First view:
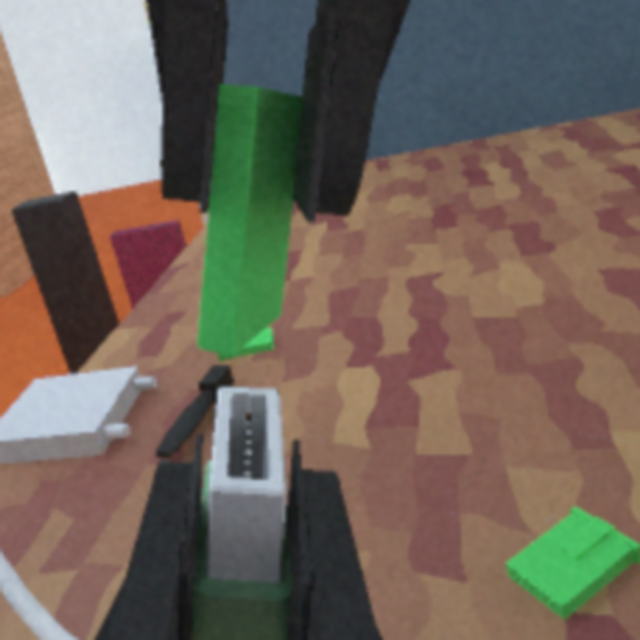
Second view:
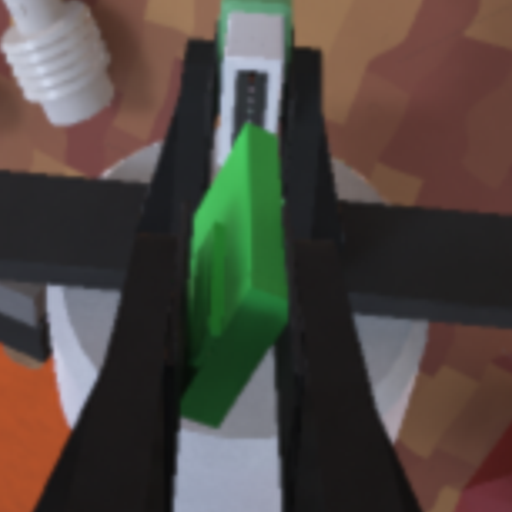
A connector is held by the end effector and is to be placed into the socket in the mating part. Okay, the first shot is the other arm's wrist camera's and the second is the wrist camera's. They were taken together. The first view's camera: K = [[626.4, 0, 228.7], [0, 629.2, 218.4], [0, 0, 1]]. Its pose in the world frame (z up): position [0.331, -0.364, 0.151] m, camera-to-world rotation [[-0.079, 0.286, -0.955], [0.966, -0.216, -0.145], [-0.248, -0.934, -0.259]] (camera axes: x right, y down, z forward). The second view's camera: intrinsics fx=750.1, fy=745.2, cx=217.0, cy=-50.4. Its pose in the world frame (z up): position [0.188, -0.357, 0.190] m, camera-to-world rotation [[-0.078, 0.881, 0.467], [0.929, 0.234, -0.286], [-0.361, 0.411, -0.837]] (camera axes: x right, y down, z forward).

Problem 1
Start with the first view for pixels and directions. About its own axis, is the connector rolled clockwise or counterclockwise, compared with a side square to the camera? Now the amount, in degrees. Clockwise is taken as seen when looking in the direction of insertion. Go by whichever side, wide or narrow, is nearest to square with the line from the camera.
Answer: Clockwise, 20 degrees
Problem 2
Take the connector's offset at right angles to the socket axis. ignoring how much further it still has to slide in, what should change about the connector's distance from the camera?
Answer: make it closer
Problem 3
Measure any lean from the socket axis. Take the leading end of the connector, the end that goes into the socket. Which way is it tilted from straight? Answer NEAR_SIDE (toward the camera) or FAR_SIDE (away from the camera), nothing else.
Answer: NEAR_SIDE
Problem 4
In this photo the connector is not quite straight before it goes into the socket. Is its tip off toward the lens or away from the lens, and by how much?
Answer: Toward the lens, 7°
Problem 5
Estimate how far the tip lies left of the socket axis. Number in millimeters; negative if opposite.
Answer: +1.4
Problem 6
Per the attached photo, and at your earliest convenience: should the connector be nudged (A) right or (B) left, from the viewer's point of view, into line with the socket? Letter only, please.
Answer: A
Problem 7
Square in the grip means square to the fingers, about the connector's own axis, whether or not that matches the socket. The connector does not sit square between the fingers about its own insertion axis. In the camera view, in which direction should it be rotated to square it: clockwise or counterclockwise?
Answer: Counterclockwise
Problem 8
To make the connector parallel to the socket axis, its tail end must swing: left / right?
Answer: Left
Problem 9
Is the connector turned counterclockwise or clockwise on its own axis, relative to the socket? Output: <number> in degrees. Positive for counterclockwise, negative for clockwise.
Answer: -22
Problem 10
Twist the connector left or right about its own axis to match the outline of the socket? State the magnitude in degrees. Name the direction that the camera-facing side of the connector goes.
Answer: Right, 22 degrees
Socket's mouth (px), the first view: [248, 431]
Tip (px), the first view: [242, 331]
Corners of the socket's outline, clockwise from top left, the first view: [231, 392], [267, 394], [270, 480], [226, 477]
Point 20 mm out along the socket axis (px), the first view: [256, 285]
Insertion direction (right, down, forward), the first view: [-0.04, 0.96, 0.29]
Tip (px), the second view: [234, 176]
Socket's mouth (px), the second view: [249, 117]
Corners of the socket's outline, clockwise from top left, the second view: [235, 68], [270, 71], [262, 162], [230, 159]
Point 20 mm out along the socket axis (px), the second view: [242, 220]
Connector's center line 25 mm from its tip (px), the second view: [233, 329]
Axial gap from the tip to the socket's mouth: 13.4 mm
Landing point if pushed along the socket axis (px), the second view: [240, 111]
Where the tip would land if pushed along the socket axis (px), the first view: [237, 426]
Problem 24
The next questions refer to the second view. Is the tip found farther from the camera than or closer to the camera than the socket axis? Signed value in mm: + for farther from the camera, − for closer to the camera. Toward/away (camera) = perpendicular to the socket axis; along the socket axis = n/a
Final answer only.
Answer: -1.0
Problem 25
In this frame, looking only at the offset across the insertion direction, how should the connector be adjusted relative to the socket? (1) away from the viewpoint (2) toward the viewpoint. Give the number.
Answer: 1
